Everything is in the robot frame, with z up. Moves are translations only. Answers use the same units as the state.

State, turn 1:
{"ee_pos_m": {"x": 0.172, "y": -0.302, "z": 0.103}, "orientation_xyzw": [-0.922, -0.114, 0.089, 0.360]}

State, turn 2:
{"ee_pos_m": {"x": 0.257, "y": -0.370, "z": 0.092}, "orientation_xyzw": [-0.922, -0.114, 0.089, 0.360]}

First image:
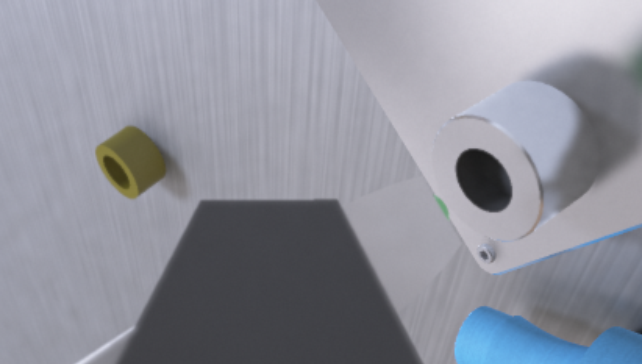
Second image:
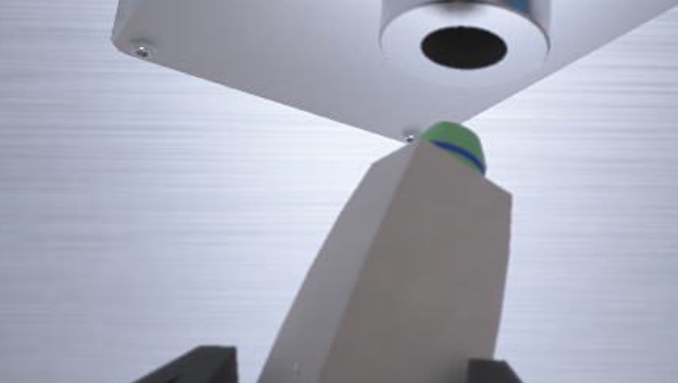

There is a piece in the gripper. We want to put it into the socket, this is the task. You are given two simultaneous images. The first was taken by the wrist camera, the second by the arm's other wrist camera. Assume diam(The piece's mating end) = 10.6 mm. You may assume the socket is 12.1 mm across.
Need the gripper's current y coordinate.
-0.370
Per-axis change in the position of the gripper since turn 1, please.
{"x": 0.085, "y": -0.068, "z": -0.011}
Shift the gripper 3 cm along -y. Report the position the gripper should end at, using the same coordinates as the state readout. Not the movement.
{"x": 0.257, "y": -0.400, "z": 0.092}
